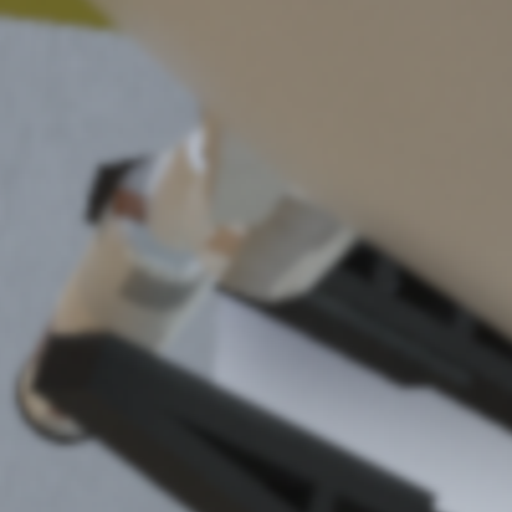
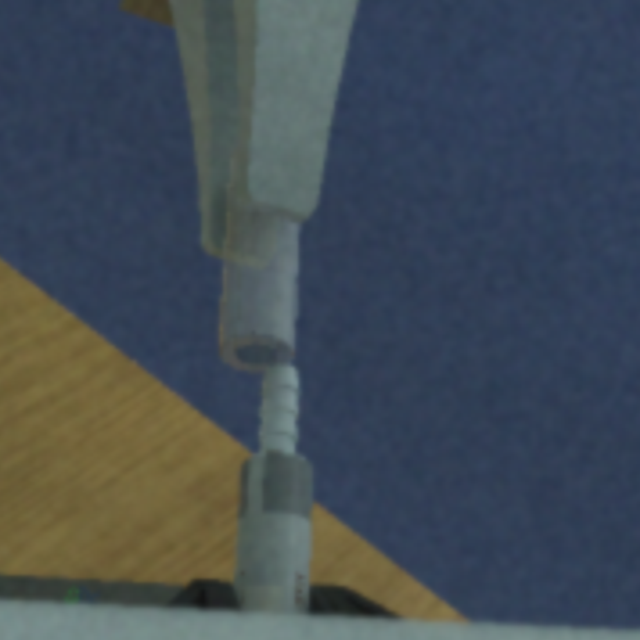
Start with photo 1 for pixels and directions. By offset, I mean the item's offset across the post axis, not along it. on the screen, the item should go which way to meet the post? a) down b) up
b
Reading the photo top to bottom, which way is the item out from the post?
Toward the bottom
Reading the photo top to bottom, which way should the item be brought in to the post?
Toward the top
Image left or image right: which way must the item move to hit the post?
Image left
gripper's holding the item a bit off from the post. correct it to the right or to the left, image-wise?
to the left
